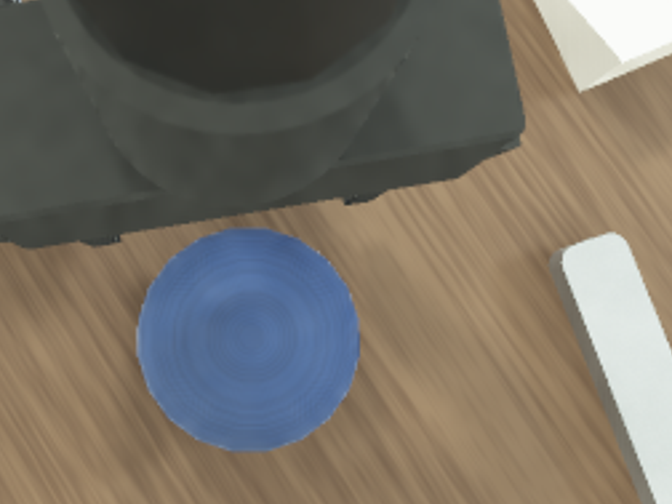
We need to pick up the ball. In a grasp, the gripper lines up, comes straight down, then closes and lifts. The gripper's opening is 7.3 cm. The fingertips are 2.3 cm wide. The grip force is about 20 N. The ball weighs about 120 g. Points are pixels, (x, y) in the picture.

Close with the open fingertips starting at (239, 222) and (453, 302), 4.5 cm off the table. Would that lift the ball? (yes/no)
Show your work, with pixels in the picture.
Way in: a finger hits the ball at (225, 250).
Answer: no
